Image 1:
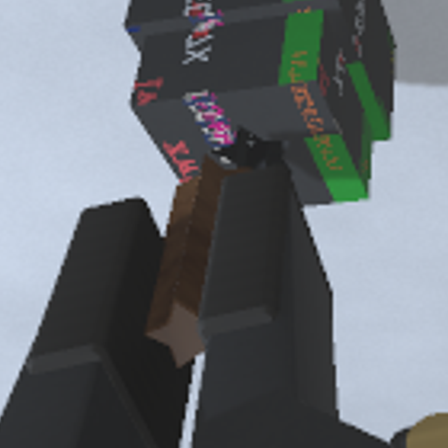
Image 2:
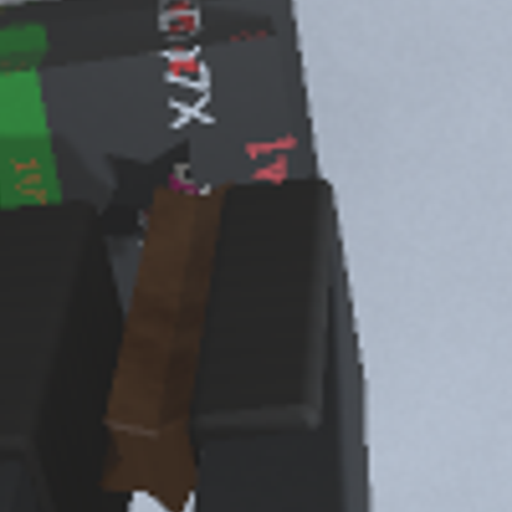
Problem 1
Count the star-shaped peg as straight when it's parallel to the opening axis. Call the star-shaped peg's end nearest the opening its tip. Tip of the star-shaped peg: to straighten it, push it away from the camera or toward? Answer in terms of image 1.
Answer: Toward
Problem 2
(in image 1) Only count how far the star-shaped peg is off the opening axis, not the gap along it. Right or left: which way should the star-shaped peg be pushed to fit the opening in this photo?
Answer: It should be pushed to the right.
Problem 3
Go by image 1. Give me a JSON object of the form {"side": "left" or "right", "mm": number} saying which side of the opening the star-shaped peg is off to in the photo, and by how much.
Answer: {"side": "left", "mm": 4}
